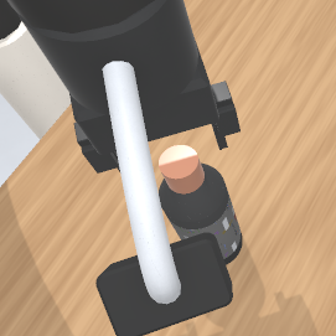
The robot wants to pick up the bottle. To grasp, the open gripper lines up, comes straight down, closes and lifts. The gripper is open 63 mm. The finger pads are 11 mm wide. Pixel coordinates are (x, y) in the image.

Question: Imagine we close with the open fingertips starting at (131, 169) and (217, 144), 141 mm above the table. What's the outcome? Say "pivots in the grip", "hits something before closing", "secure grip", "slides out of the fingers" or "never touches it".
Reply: secure grip
